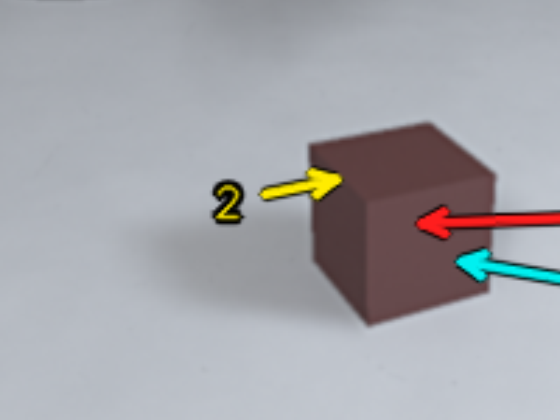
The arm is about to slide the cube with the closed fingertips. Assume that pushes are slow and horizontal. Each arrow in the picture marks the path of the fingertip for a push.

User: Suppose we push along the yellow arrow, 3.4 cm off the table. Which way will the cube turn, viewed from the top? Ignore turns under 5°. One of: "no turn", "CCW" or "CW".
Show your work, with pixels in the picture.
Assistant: The push goes from (265, 194) to (335, 179).
In the picture, it goes mostly right.
The center of mass is at (400, 219). Projected to the push's height, it's at (400, 187).
The push's line passes above the center of mass.
Pushing right, above the center of mass, turns it clockwise.
Answer: CW
